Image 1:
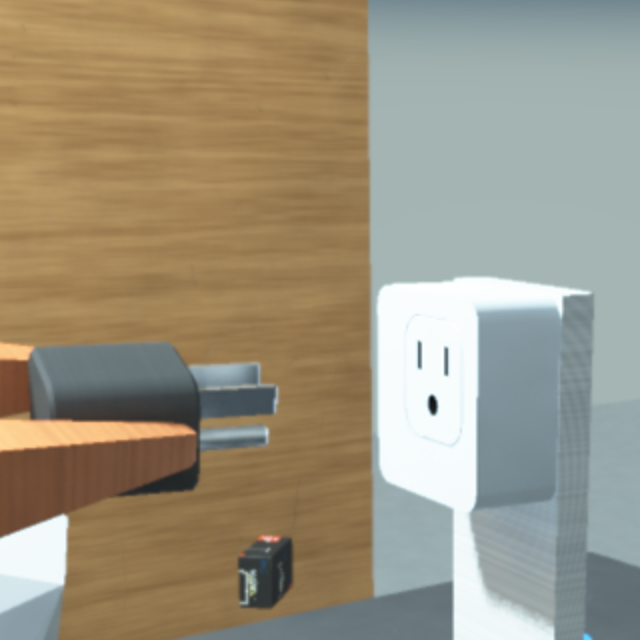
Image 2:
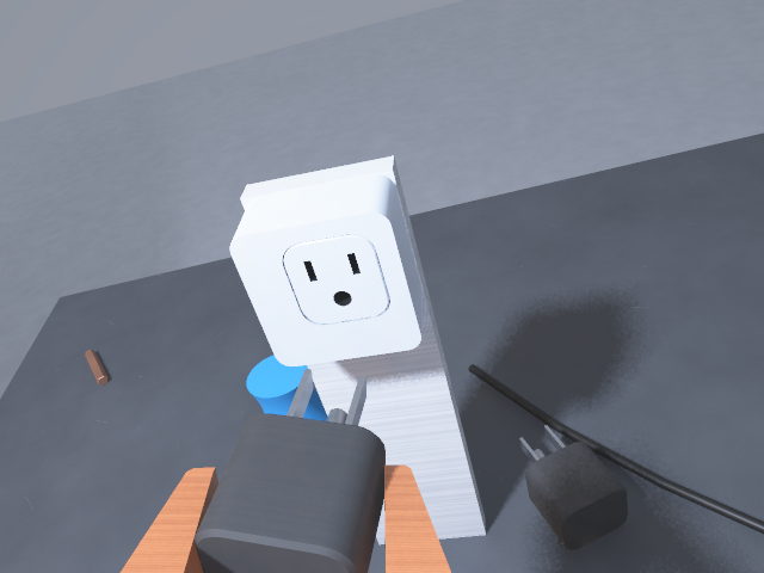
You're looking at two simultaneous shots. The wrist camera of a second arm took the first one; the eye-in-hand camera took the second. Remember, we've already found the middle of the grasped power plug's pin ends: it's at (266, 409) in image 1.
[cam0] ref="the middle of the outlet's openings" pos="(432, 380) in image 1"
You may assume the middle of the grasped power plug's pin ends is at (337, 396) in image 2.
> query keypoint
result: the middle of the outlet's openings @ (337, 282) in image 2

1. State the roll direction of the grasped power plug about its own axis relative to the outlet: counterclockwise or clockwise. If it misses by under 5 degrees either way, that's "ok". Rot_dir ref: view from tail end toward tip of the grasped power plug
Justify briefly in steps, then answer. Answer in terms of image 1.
Across its tip, its midline runs from (265, 444) to (268, 374)
Matched to the outlet, that would run from (267, 447) to (265, 372)
So it's rolled about 13° clockwise
Final answer: clockwise
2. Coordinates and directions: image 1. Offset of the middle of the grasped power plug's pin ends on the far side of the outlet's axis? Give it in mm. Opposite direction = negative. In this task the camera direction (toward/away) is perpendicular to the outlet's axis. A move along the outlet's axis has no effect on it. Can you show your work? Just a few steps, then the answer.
Image 1: tip at (266, 409), outlet at (432, 380)
Image 2: tip at (337, 396), outlet at (337, 282)
Let g be the gap along the axis, d the offset away from image 1's camera, and s the offset downward in image 1
s ≈ 3.5 mm
In image 1 it looks 36.1 mm out along the axis: 0.87 g + 0.5 d = 36.1
In image 2 it looks 5.3 mm across the axis (right is positive): -0.82 d + 0.58 s = 5.3
Solving: g = 43.8 mm, d = -4.0 mm
Final answer: -4.0
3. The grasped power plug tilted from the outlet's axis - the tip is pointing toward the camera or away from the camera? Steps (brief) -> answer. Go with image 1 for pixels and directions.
If it were straight, the grasped power plug would be seen about 67° from end-on
It's seen about 74° from end-on
Its tail end leans 74 - 67 = 7° away from the camera, so its tip points toward the camera
Final answer: toward
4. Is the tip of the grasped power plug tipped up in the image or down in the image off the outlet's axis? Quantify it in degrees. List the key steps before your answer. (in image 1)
Tip at (266, 409)
30 mm back along its center line: (125, 418)
If it were straight, that would be at (130, 421)
The difference has a component of 3.3 px up in the image
At about 4.89 px/mm, that's 3.3 / 4.89 = 0.7 mm
Its tail end leans asin(0.7 / 30) = 1° that way, so its tip points down in the image
Final answer: down, 1 degree
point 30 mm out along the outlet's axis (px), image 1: (315, 389)
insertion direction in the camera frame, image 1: [0.84, -0.12, 0.53]
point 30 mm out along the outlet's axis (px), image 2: (323, 351)
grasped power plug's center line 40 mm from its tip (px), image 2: (287, 548)
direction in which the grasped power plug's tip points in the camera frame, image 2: [0.19, -0.60, 0.78]
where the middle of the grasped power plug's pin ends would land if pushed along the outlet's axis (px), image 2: (354, 287)
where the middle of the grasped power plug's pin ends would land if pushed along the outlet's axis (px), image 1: (442, 394)
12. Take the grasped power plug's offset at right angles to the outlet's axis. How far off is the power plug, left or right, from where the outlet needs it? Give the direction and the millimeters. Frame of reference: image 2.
5.2 mm right
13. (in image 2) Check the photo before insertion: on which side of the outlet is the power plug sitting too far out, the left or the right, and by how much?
The right, 5.2 mm
